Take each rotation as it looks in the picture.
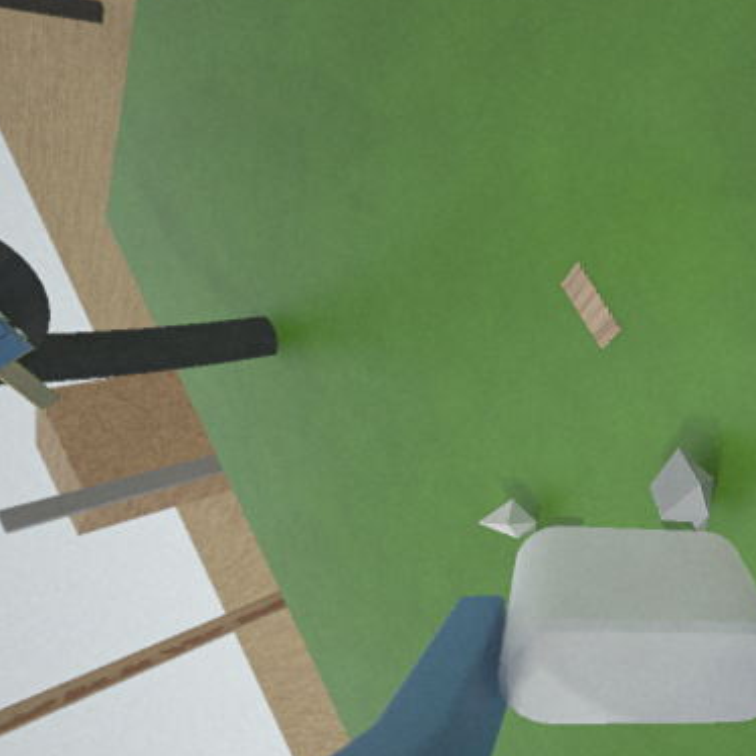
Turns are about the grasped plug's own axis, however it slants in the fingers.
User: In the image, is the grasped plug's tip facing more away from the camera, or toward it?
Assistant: away

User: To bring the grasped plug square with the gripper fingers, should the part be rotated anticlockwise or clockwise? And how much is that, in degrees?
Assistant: anticlockwise, 7.3°
